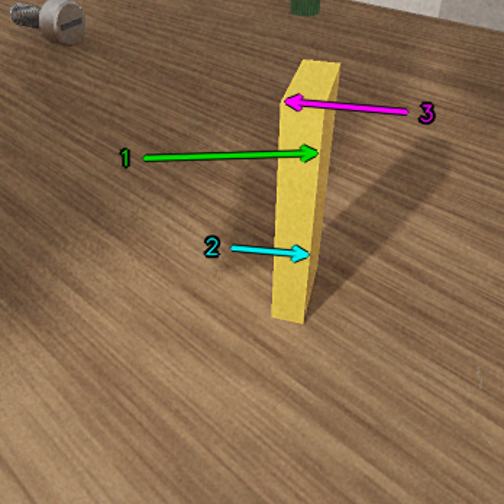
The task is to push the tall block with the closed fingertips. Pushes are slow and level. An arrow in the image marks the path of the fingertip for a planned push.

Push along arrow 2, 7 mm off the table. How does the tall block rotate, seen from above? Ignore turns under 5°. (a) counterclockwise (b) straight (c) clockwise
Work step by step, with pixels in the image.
The push goes from (233, 248) to (305, 254).
In the image, it goes mostly right.
The center of mass is at (303, 201). Projected to the push's height, it's at (296, 278).
The push's line passes above the center of mass.
Pushing right, above the center of mass, turns it clockwise.
Answer: c
